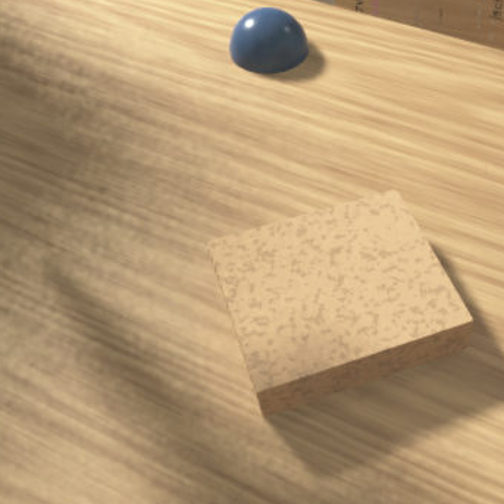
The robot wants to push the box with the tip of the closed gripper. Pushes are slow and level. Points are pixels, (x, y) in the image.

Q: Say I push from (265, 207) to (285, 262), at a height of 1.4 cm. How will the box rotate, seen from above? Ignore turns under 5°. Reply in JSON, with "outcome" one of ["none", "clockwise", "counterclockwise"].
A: {"outcome": "counterclockwise"}
